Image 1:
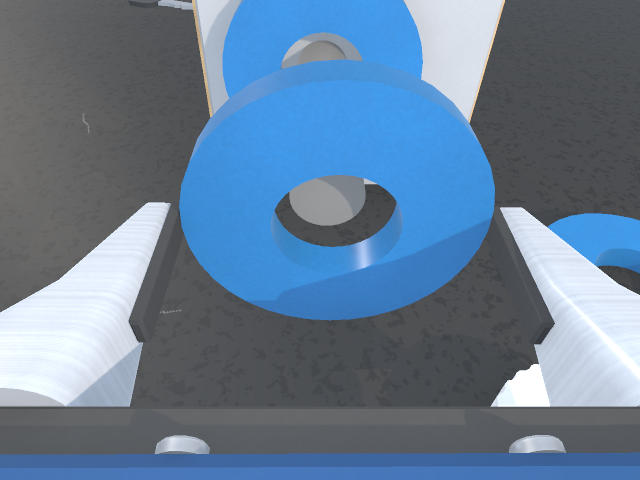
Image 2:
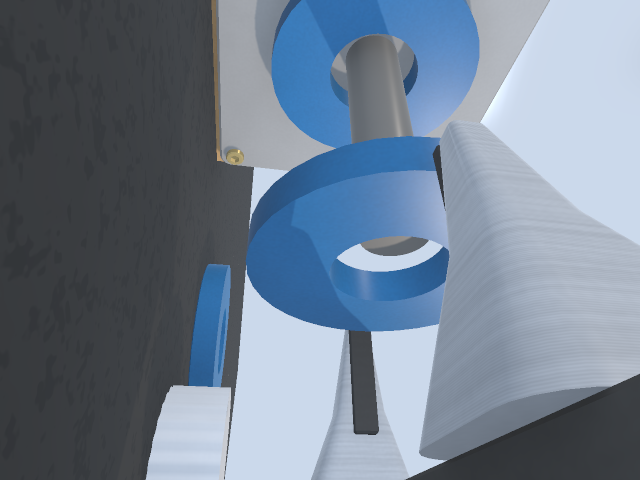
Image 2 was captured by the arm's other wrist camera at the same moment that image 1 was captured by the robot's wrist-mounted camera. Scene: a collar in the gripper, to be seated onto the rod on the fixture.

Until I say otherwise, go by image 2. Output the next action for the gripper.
It's lined up and straight, so push it straight on.

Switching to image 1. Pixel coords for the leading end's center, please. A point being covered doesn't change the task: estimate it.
[335, 203]

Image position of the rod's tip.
[327, 197]

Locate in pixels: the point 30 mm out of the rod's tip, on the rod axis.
[332, 324]

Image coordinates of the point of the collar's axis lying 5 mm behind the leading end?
[336, 219]

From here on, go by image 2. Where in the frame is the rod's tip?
[395, 236]

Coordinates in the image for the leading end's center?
[387, 240]

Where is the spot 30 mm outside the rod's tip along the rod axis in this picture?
[414, 382]

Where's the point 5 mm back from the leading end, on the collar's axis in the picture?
[389, 261]

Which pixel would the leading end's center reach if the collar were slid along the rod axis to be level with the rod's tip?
[387, 239]

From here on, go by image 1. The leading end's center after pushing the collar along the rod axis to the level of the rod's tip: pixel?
[335, 202]

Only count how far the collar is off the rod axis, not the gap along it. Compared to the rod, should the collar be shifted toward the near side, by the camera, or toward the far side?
Toward the near side, 1 mm.
